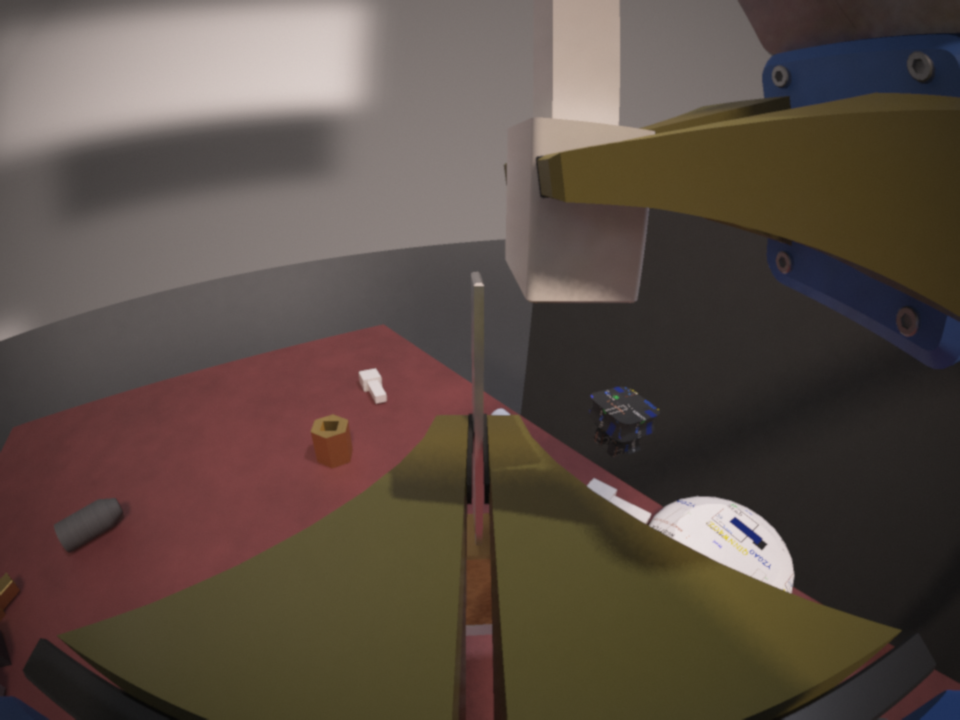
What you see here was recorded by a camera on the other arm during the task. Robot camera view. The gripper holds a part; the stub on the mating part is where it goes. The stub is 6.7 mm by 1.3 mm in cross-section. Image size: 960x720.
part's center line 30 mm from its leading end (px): (573, 46)
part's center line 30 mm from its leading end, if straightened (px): (570, 48)
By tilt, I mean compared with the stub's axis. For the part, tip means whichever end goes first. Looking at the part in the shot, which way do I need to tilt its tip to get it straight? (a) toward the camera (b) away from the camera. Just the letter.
a
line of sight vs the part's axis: 73.4°
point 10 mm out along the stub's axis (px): (477, 204)
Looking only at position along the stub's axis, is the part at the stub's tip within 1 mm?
yes
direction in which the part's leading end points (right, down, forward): [0.00, 0.88, 0.48]
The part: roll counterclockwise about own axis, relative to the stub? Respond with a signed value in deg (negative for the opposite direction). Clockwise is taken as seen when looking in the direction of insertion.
0.0
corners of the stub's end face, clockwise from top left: (471, 271), (480, 271), (484, 283), (473, 283)
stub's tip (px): (477, 276)
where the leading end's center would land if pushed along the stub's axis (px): (563, 284)
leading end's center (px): (563, 277)
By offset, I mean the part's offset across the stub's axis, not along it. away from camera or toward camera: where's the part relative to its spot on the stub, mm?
toward camera, 2.2 mm
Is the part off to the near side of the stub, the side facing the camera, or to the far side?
near
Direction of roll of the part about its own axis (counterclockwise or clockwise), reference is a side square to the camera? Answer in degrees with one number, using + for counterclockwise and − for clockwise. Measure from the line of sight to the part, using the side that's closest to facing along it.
16.6
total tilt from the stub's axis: 2.5°
